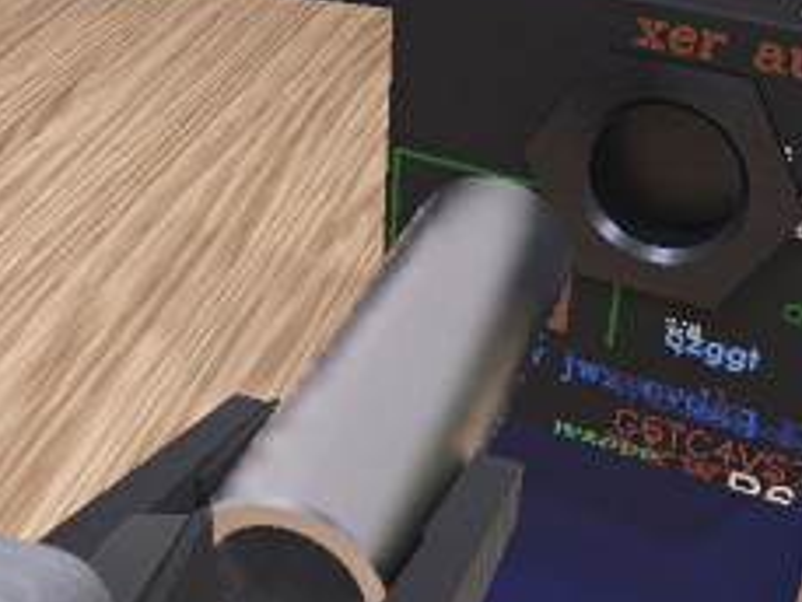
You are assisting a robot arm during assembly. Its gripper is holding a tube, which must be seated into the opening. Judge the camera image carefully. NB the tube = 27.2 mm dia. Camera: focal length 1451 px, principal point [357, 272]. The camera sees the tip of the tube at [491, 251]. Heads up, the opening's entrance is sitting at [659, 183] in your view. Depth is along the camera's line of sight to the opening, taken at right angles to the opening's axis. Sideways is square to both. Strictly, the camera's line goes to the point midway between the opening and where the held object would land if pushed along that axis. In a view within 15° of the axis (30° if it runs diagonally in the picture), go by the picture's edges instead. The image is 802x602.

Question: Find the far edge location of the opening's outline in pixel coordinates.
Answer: [615, 234]

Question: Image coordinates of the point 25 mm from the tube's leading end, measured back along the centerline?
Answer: [446, 327]

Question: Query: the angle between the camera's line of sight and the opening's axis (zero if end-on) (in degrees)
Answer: 29

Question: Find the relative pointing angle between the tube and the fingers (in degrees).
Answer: 7

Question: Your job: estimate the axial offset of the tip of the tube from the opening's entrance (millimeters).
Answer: 37.2

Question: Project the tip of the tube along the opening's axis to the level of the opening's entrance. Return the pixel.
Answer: [570, 164]

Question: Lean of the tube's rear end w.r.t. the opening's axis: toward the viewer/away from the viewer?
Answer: toward

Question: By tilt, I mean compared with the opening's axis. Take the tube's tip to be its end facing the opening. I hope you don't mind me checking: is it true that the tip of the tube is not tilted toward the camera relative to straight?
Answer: Yes

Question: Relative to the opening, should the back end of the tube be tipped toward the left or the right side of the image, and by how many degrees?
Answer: Toward the left side, 6 degrees

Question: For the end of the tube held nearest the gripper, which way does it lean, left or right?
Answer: right

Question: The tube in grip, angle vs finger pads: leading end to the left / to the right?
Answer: left
